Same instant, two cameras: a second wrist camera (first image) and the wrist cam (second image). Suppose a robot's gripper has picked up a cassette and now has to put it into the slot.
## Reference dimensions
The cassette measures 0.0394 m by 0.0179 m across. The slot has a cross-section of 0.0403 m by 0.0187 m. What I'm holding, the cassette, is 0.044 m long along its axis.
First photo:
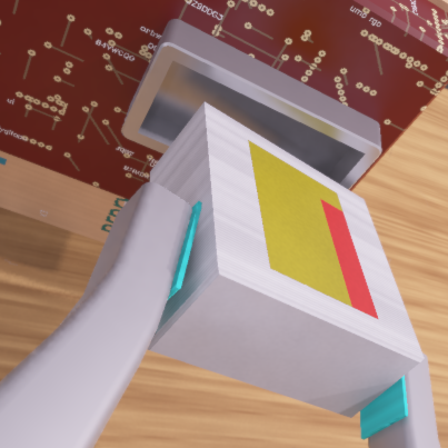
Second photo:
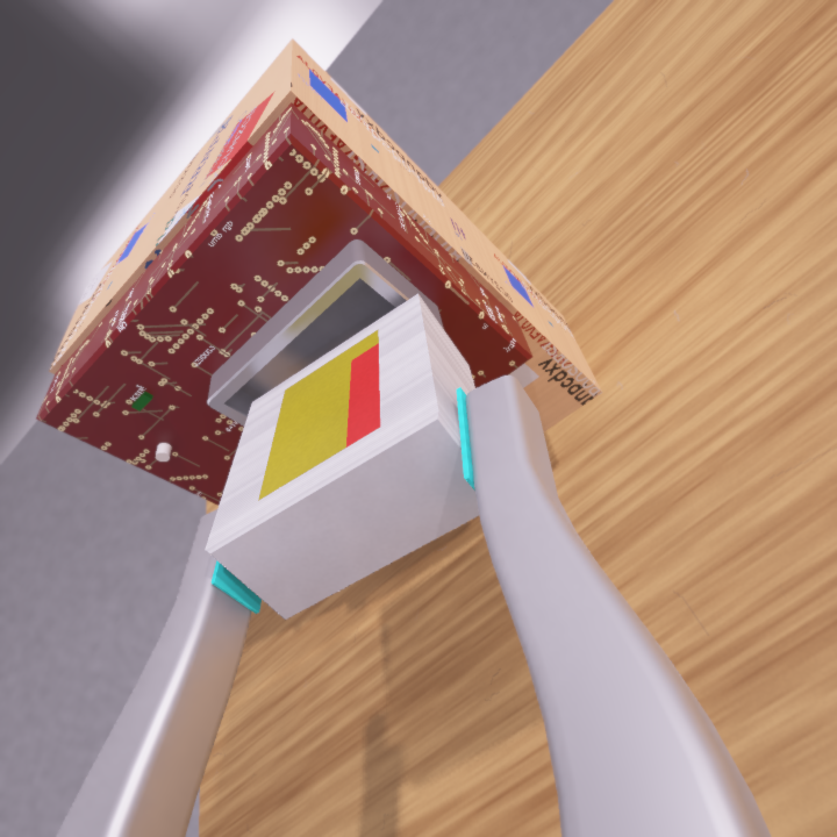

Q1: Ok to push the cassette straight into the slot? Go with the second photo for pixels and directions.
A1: No. Swing the cassette's rear end 4 degrees to the right and 12 degrees away from the viewer, pivoting on its leading end. Twist it 10 degrees anticlockwise, as seen from its rear end. Shift the cassette 6.9 mm to the left. Then slide it straight in.

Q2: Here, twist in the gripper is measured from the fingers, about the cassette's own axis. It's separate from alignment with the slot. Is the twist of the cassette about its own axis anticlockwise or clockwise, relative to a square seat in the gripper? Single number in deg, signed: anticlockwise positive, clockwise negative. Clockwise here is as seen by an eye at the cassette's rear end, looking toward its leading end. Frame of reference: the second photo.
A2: 2
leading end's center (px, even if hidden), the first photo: [263, 184]
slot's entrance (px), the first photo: [253, 143]
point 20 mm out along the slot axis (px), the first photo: [244, 217]
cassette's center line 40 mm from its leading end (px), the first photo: [291, 338]
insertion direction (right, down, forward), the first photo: [-0.01, -0.75, 0.66]
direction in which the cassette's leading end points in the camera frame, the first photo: [-0.20, -0.65, 0.73]
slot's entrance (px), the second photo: [323, 369]
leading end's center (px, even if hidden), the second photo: [359, 382]
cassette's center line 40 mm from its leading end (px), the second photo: [355, 512]
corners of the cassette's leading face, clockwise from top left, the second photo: [257, 401], [417, 296], [463, 363], [309, 457]
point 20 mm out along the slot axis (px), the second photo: [326, 440]
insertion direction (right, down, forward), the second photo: [-0.12, -0.68, 0.73]
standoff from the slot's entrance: 4.6 mm
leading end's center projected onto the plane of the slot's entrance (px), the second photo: [358, 367]
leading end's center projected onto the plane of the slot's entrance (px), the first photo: [264, 169]

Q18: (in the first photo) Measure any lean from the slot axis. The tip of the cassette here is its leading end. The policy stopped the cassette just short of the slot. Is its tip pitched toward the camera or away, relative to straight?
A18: Its tip is pitched away from the camera.

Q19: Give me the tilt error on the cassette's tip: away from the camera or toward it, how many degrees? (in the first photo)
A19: Away from the camera, 9°
